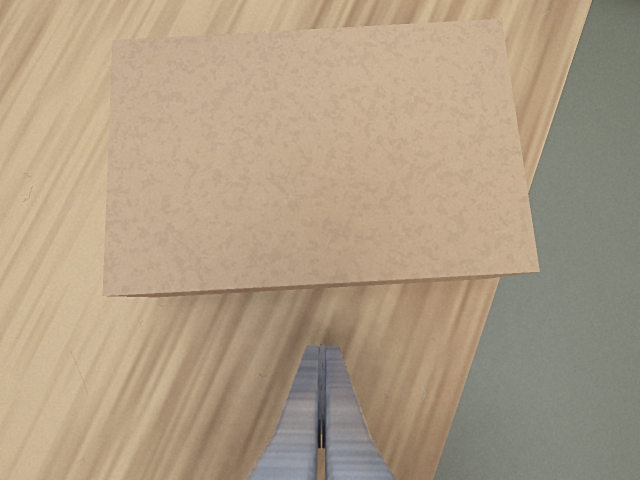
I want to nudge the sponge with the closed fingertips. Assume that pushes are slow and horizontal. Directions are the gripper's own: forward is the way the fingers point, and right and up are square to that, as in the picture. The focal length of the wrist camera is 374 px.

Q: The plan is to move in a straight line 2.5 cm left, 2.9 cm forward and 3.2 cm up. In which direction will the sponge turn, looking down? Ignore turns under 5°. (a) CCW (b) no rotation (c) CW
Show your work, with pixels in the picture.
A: The push goes from [322, 358] to [240, 206].
In the picture, it goes mostly up.
The center of mass is at [315, 169].
The push's line passes left of the center of mass.
Pushing up, left of the center of mass, turns it clockwise.
Answer: c
